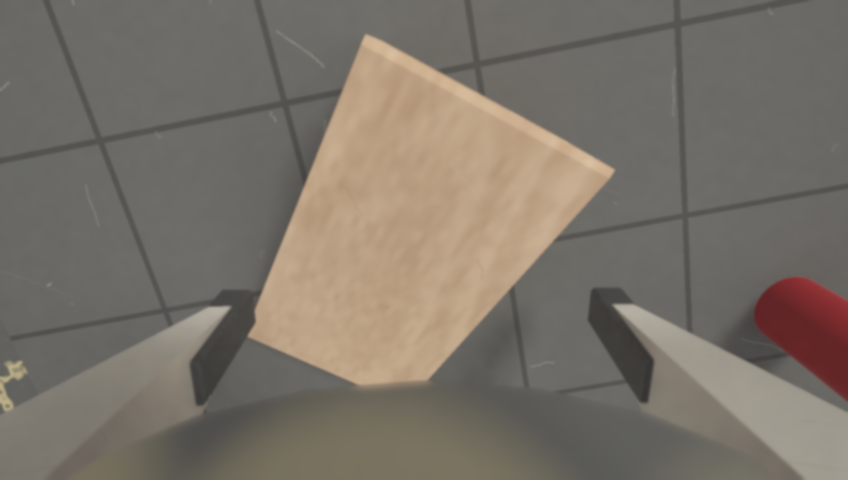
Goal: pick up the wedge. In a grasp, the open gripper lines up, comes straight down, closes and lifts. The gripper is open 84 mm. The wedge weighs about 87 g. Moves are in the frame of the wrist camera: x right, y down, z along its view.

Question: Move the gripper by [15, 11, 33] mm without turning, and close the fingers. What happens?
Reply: A finger hits the wedge on the way in.

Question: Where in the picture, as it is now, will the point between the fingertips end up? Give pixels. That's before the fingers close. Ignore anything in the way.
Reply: [470, 328]

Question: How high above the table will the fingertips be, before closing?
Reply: 6 mm

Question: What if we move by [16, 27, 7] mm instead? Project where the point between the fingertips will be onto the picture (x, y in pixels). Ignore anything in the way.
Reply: [482, 403]

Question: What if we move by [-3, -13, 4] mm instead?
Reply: [412, 252]

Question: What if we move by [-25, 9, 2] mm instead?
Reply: [322, 339]

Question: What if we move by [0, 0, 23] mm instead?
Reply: [422, 296]

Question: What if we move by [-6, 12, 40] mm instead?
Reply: [404, 326]
